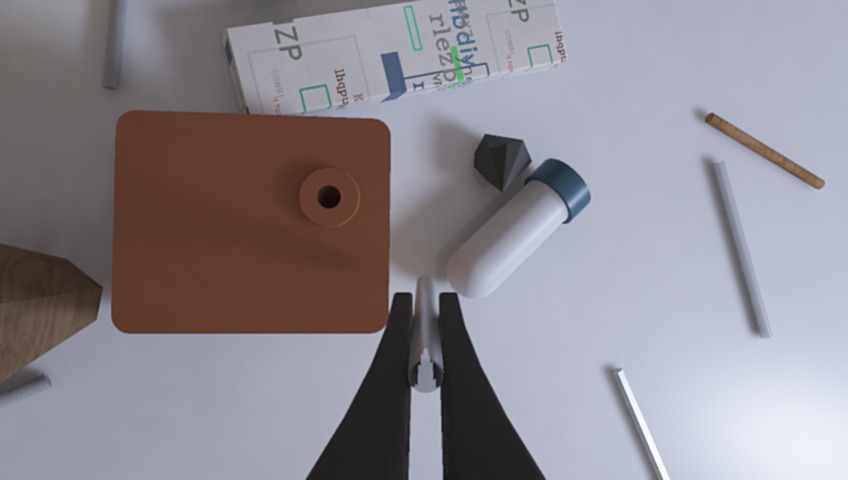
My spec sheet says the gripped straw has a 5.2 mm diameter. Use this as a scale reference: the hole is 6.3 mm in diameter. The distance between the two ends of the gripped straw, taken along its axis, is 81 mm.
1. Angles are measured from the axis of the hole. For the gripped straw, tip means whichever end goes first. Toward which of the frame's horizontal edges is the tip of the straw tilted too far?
Toward the top edge
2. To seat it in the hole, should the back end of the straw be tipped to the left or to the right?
right
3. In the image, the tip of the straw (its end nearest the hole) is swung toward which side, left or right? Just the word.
right
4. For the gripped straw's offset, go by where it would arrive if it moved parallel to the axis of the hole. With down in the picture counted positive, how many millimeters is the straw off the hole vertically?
23.3 mm
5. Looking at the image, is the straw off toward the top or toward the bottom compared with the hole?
It's off toward the bottom of the image.
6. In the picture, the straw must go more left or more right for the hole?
More left
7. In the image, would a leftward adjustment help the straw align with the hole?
Yes
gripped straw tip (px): [425, 284]
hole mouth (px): [329, 197]
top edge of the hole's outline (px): [329, 185]
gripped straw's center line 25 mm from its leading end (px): [425, 302]
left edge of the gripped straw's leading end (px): [415, 284]
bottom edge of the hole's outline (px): [329, 208]
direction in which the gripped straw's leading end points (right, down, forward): [0.00, -0.09, 1.00]
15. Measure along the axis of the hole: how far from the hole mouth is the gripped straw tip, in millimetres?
Hard to tell when looking along the axis: roughly 0 to 10 mm. A look from the side would settle it.
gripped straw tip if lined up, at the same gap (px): [328, 195]
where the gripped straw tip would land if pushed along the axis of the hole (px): [423, 284]
